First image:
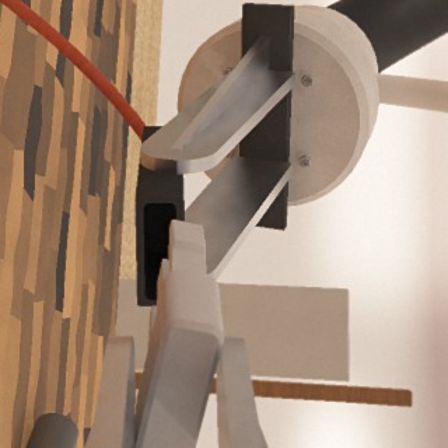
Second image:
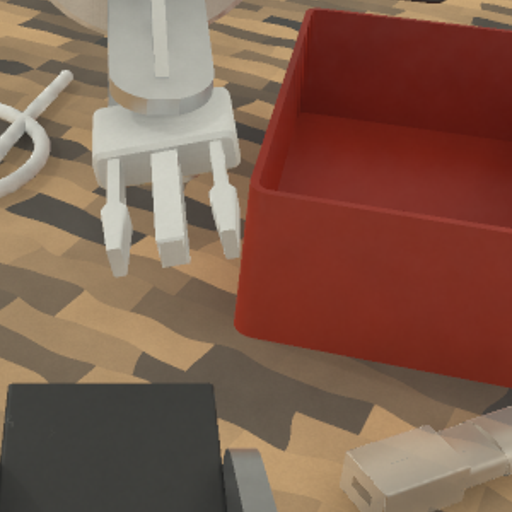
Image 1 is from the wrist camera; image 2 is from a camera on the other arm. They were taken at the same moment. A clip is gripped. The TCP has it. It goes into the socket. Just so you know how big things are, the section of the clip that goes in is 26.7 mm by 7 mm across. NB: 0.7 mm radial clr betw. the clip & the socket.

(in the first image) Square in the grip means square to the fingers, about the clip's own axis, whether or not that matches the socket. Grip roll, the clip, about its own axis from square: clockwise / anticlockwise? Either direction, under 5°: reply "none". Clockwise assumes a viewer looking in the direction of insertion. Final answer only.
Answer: Clockwise
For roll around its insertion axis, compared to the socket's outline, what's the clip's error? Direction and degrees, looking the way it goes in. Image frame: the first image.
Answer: Clockwise 12°
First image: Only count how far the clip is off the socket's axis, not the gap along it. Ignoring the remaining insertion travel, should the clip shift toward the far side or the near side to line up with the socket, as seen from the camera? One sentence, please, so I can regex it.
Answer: It should shift toward the far side.
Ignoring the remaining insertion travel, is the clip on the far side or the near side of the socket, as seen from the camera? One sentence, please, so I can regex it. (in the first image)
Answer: It is on the near side.
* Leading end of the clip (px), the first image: x=175, y=271
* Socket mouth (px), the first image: x=160, y=252
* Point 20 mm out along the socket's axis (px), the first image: x=158, y=289
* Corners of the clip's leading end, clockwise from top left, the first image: x=171, y=219, x=203, y=225, x=180, y=321, x=149, y=315
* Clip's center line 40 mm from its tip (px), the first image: x=176, y=380
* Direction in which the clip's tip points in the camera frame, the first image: [0.01, -0.27, 0.96]
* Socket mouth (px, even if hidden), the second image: x=110, y=408
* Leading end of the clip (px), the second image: x=173, y=253
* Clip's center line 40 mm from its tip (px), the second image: x=164, y=131
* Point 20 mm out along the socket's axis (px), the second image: x=110, y=319
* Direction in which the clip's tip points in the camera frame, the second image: [0.00, 0.60, -0.80]
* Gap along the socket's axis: 32.8 mm
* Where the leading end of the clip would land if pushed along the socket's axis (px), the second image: x=183, y=391
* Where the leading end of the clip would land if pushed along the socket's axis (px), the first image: x=175, y=211
